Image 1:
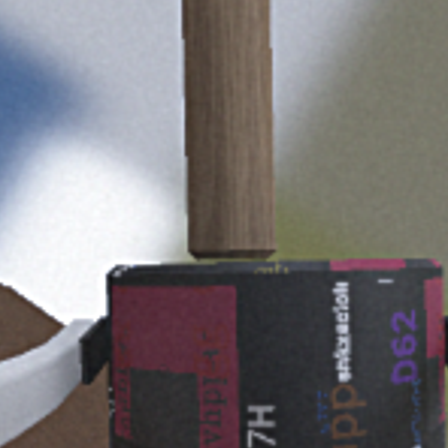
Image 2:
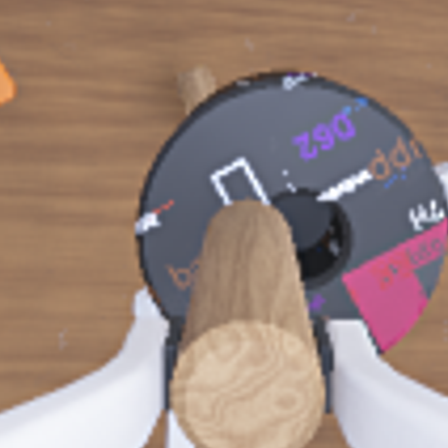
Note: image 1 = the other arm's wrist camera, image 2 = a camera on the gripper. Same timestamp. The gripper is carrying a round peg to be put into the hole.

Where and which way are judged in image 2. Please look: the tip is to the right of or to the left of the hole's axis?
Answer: left
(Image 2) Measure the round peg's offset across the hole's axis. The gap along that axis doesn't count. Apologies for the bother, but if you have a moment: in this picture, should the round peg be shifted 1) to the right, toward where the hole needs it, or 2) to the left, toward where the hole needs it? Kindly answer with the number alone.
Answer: 1
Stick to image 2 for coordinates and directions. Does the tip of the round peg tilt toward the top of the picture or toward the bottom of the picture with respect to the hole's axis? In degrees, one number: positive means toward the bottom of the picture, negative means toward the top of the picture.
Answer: 0.0
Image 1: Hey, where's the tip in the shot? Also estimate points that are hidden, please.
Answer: (232, 259)
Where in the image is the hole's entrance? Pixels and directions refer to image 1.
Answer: (282, 261)
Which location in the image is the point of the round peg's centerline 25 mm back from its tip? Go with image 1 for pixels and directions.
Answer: (229, 149)
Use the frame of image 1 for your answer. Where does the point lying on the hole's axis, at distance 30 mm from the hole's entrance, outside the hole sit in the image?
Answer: (279, 125)
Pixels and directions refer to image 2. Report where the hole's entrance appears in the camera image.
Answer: (300, 240)
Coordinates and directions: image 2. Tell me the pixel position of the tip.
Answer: (247, 240)
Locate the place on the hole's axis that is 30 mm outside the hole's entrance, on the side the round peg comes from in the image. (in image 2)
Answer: (308, 270)
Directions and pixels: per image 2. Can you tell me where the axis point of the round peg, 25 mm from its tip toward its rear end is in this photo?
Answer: (247, 265)
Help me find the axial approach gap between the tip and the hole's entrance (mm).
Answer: 0.7 mm
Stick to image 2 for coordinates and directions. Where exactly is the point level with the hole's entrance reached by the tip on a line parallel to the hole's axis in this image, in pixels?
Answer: (247, 240)
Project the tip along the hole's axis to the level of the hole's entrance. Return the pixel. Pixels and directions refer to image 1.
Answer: (232, 262)
